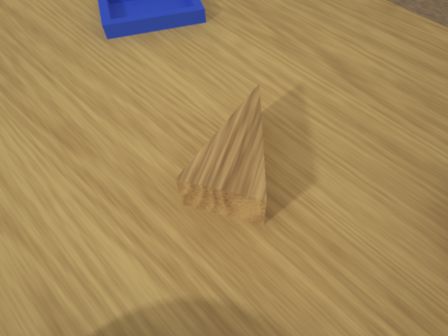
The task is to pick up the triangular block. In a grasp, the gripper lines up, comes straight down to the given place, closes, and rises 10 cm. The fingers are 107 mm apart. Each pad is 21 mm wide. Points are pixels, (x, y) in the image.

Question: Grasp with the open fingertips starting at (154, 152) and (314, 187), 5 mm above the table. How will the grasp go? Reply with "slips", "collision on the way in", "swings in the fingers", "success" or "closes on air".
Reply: success
